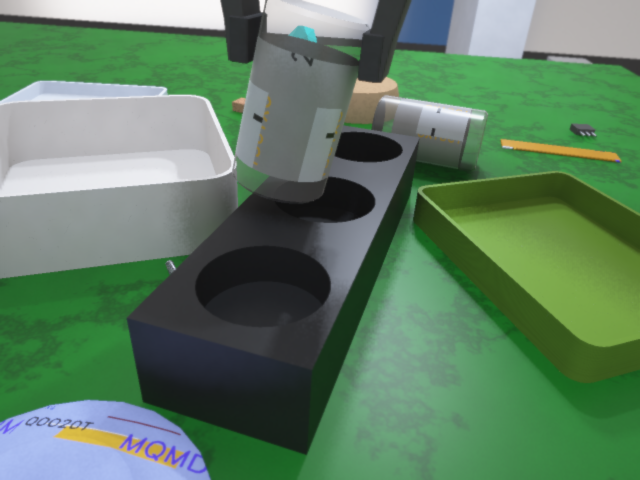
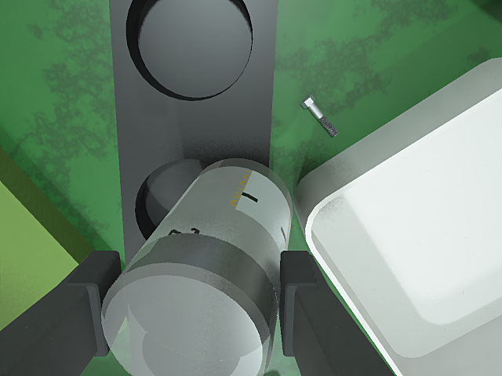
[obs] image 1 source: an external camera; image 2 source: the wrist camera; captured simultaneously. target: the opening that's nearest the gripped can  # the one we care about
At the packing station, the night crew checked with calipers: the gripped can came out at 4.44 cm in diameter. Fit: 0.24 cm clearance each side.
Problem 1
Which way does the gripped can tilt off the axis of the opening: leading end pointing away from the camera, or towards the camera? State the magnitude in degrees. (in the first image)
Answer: 3° towards

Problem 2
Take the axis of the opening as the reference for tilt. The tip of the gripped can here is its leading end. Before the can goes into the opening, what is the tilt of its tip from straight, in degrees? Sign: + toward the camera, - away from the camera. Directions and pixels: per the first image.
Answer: +3°

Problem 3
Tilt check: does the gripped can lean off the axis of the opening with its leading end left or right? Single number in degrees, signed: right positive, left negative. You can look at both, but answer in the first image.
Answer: -12

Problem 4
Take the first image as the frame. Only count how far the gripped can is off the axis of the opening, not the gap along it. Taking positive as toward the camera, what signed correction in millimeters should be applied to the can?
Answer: +1 mm

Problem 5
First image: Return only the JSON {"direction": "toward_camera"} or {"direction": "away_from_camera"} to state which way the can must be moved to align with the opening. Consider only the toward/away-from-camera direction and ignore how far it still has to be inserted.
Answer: {"direction": "toward_camera"}
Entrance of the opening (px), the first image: (324, 197)
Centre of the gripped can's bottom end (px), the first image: (277, 183)
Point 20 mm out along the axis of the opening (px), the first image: (327, 158)
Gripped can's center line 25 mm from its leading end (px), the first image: (289, 133)
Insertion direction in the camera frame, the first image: [-0.05, 0.85, 0.53]
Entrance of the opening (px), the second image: (190, 212)
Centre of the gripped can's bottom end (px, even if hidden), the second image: (240, 205)
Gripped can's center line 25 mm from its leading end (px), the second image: (228, 235)
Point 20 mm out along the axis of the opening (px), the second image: (184, 231)
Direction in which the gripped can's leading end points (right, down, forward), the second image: [0.16, -0.39, 0.91]
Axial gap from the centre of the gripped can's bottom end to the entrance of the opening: 6 mm
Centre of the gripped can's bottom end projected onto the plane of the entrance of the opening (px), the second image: (240, 201)
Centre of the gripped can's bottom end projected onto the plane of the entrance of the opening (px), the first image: (277, 194)

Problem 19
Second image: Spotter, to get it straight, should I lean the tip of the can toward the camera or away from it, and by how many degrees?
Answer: Away from the camera, 8°

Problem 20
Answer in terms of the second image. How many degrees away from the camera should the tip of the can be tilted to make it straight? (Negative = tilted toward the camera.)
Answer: 8°

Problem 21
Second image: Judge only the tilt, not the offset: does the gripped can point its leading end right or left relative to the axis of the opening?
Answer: Right

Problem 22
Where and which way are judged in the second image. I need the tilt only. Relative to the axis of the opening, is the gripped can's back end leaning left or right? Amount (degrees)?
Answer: 9° left
